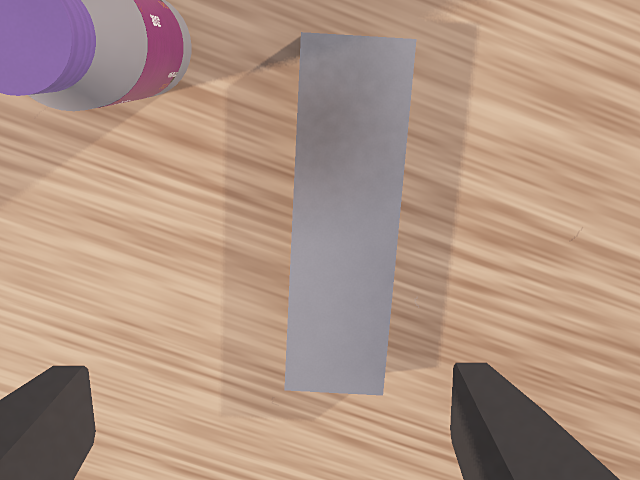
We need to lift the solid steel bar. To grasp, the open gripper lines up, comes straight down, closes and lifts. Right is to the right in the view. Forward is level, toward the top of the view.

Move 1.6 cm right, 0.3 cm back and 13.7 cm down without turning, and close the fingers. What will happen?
It's held firmly, and lifts cleanly.
